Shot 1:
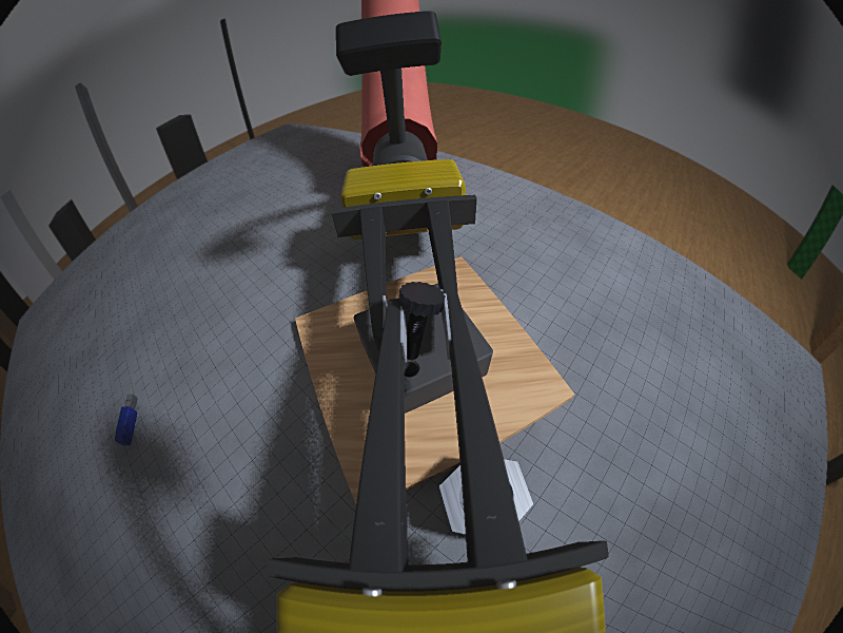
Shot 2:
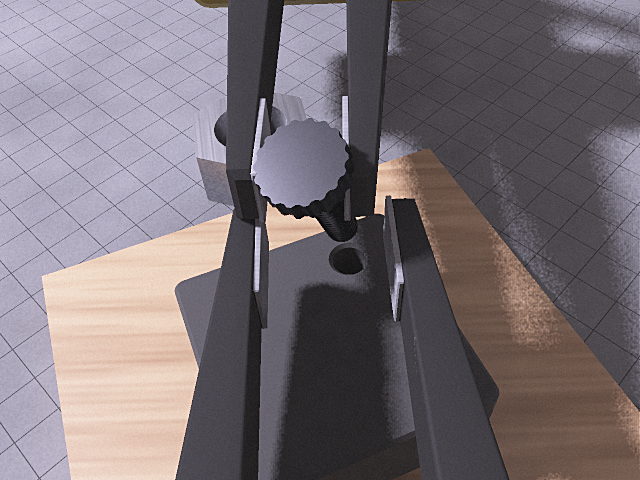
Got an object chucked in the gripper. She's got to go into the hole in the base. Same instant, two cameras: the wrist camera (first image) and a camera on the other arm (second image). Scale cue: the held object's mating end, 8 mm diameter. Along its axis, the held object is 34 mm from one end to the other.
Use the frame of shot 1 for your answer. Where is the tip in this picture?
[410, 354]

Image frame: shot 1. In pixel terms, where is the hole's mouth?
[409, 368]

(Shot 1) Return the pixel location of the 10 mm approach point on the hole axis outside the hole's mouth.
[407, 358]

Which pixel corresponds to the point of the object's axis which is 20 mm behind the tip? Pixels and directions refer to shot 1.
[417, 320]

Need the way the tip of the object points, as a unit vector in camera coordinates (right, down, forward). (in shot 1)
[-0.18, 0.83, 0.54]

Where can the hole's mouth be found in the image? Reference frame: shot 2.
[349, 258]

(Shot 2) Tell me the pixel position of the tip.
[342, 227]

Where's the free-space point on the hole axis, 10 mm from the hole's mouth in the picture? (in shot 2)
[348, 233]

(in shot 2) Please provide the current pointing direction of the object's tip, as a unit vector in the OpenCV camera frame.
[0.28, 0.35, 0.89]

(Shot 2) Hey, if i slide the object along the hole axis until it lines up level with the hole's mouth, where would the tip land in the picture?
[343, 259]

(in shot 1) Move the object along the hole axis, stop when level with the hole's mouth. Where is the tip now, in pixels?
[412, 368]

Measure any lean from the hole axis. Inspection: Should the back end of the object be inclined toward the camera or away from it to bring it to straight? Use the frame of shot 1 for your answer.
The back end should be inclined 16° toward the camera.

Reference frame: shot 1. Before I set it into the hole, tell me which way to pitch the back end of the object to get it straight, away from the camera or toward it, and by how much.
Toward the camera by 16°

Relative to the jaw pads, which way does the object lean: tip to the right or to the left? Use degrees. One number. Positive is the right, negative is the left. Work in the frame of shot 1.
-13

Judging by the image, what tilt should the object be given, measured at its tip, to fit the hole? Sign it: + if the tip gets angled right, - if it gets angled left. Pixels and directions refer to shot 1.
15°

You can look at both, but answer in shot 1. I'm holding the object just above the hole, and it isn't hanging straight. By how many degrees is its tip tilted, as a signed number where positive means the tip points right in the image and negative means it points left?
-15°

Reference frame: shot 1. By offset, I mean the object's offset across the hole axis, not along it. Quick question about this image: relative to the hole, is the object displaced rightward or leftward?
It's displaced rightward.

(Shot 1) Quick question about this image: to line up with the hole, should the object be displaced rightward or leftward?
It should be displaced leftward.
